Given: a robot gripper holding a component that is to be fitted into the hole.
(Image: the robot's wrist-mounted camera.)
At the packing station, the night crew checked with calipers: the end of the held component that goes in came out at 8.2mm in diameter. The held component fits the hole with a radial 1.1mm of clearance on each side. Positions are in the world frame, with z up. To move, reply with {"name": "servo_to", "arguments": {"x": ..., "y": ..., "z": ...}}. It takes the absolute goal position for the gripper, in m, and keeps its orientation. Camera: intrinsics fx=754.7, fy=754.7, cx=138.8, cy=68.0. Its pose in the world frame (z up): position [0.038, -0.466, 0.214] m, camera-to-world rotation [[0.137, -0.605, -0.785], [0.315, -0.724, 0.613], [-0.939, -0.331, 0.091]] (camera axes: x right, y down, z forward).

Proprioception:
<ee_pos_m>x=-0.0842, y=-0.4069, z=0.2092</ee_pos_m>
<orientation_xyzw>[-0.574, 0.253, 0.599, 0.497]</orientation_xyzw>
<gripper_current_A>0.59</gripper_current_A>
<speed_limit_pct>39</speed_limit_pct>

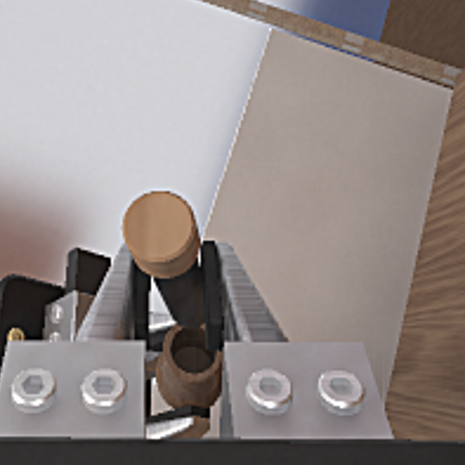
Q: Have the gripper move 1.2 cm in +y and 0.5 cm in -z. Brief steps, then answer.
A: Now at x=-0.0842, y=-0.4069, z=0.2092
Move by x=0.0000, y=0.0120, z=-0.0050
x: -0.0842 + 0.0000 = -0.0842
y: -0.4069 + 0.0120 = -0.3949
z: 0.2092 - 0.0050 = 0.2042
Answer: {"name": "servo_to", "arguments": {"x": -0.0842, "y": -0.3949, "z": 0.2042}}
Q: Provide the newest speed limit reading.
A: 39%
